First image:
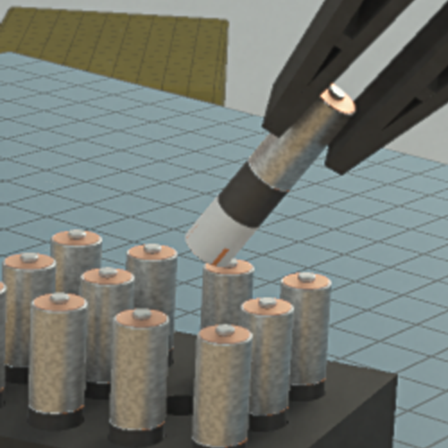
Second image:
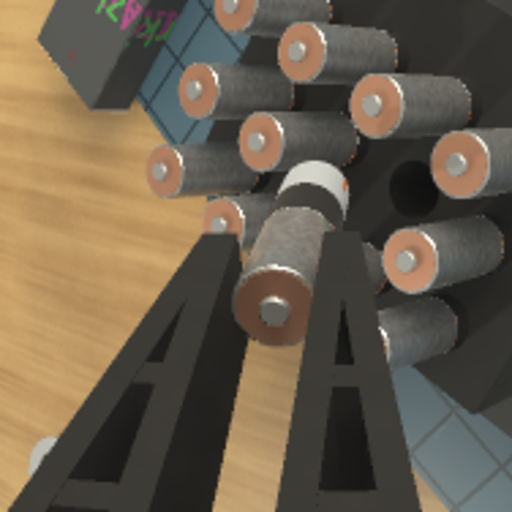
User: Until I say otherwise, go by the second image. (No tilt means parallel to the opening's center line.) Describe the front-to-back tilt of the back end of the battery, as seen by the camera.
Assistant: Leaning toward the camera
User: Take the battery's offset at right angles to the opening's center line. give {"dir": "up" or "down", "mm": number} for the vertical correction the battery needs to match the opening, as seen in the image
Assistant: {"dir": "down", "mm": 1.3}
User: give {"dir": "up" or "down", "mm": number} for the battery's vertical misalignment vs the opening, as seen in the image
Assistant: {"dir": "up", "mm": 1.3}
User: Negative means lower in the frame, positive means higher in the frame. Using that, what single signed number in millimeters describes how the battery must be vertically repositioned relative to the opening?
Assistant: -1.3 mm
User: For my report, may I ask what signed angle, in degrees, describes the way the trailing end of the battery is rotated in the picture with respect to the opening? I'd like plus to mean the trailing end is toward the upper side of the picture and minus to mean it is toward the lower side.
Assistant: -17°
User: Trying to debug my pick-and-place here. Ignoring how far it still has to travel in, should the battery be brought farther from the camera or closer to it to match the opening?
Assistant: Farther
